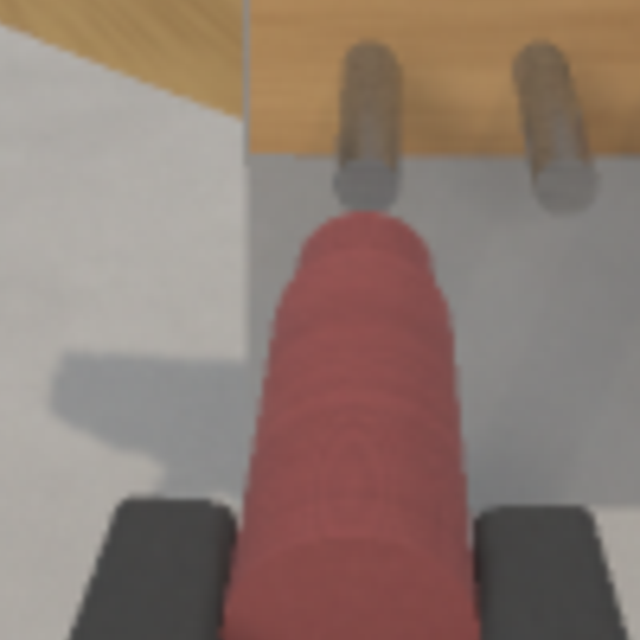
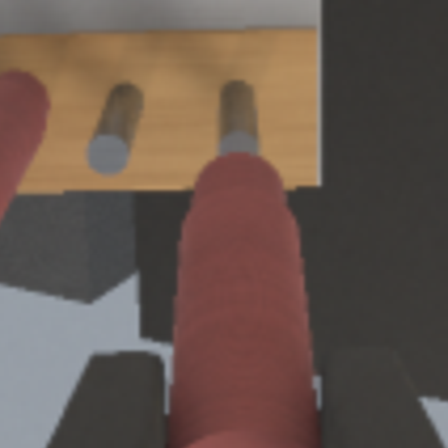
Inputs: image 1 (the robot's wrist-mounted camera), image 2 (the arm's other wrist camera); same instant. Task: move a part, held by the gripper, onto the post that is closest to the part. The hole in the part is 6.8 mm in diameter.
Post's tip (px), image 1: (366, 186)
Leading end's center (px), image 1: (364, 271)
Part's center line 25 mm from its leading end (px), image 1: (360, 391)
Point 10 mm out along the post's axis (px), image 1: (365, 233)
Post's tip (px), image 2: (238, 152)
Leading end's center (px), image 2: (238, 192)
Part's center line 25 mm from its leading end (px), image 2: (240, 291)
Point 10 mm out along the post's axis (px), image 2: (239, 174)
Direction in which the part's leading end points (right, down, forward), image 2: [-0.01, -0.41, 0.91]
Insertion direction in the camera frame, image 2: [-0.01, -0.30, 0.95]
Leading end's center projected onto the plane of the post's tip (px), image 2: (238, 152)
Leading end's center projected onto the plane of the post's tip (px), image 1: (367, 186)
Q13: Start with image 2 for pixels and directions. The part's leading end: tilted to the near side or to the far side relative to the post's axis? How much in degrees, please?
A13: 7° to the near side
